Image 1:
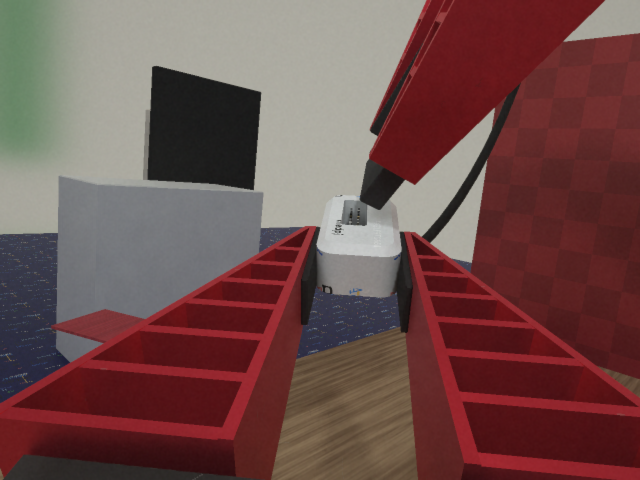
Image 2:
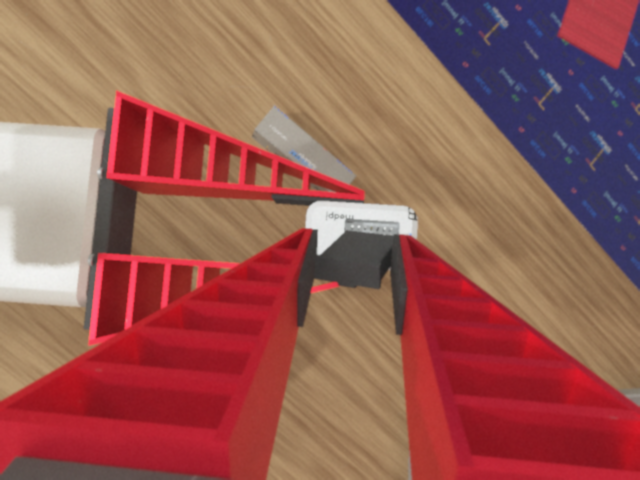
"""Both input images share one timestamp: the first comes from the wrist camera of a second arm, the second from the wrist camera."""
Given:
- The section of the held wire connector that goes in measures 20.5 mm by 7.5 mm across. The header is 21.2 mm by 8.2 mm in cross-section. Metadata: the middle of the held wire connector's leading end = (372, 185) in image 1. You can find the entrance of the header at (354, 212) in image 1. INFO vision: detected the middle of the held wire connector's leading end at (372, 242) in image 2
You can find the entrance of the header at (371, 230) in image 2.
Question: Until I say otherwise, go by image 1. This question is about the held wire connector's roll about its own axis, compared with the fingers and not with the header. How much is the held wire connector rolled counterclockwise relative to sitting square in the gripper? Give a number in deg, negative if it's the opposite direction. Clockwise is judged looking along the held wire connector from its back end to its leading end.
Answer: 5

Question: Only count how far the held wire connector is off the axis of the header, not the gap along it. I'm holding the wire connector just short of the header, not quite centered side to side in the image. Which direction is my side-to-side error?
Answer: Rightward.

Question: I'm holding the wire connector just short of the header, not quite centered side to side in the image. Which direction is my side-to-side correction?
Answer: Leftward.

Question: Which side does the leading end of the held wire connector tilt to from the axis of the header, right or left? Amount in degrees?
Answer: Left, 27°

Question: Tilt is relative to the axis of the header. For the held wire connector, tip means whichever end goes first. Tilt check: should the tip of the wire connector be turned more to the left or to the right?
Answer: right

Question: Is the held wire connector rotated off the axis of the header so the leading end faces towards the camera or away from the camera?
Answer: Away

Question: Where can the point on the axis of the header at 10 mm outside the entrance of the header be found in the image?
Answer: (356, 183)

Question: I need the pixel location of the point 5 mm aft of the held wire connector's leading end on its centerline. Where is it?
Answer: (380, 175)

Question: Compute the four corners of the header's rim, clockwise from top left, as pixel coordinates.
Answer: (344, 199), (367, 200), (366, 226), (340, 224)

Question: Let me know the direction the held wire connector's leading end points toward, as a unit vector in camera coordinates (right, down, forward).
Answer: [-0.42, 0.58, 0.70]

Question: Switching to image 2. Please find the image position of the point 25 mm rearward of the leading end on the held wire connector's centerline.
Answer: (347, 270)

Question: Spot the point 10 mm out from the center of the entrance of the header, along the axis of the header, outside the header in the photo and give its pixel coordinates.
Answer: (372, 227)

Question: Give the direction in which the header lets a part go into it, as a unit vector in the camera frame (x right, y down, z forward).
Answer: [0.07, 0.08, 0.99]

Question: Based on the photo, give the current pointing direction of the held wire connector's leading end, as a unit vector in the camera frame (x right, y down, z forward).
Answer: [0.41, -0.35, 0.84]

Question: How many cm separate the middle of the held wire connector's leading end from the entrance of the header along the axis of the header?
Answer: 0.9 cm

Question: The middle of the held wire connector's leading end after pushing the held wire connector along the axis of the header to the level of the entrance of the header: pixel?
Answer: (371, 244)

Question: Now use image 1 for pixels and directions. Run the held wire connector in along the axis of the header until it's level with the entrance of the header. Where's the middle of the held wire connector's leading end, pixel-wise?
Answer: (370, 212)

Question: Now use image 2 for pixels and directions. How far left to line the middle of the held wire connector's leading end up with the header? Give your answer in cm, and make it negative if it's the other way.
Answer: 0.0
